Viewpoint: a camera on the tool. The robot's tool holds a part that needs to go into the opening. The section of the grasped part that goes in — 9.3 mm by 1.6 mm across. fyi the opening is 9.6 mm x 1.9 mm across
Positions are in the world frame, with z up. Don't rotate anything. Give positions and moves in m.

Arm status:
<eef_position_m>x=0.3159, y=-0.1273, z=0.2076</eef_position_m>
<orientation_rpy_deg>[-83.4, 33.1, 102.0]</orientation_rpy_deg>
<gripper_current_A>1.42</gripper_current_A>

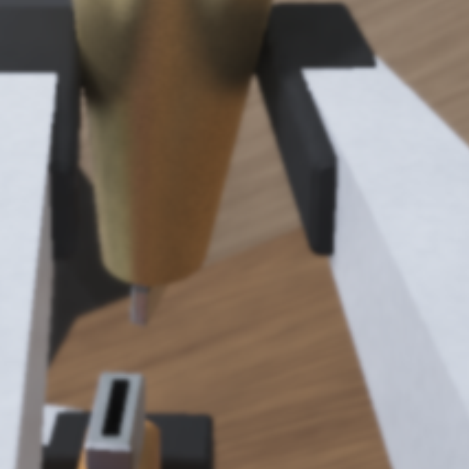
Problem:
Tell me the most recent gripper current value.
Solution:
1.42 A
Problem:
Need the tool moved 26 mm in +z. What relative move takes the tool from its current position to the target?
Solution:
x=0.0000, y=0.0000, z=0.0260
